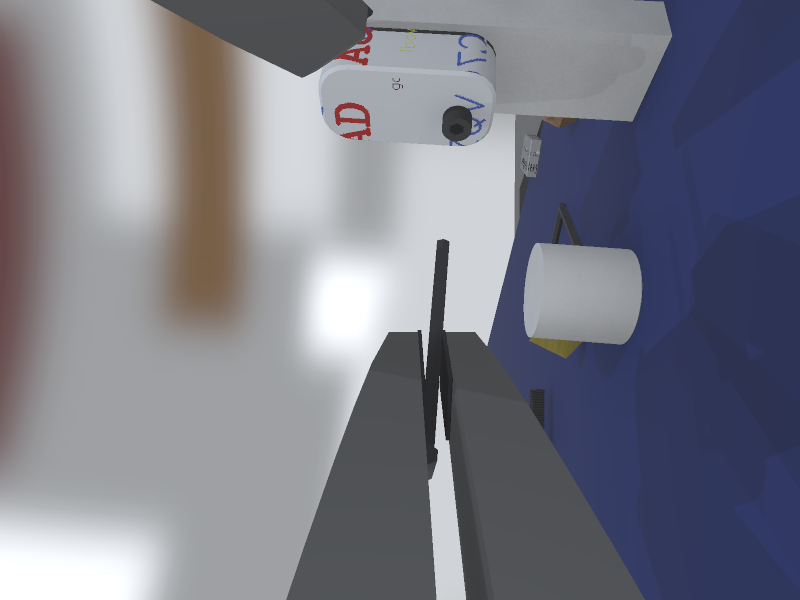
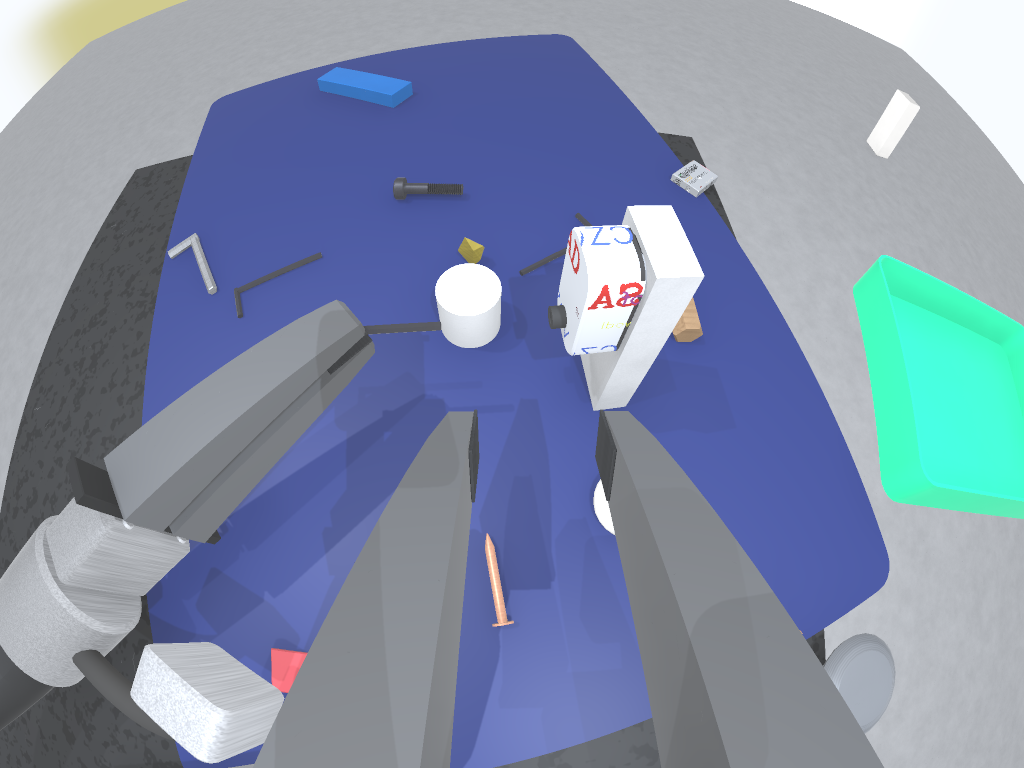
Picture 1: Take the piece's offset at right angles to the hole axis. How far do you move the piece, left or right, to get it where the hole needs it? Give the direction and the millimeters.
2 mm right

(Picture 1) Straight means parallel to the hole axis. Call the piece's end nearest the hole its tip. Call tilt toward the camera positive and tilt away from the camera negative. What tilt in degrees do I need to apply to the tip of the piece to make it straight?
-4°

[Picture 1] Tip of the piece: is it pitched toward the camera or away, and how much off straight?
Toward, 4°

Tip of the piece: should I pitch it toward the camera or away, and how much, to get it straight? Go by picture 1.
Away, 4°
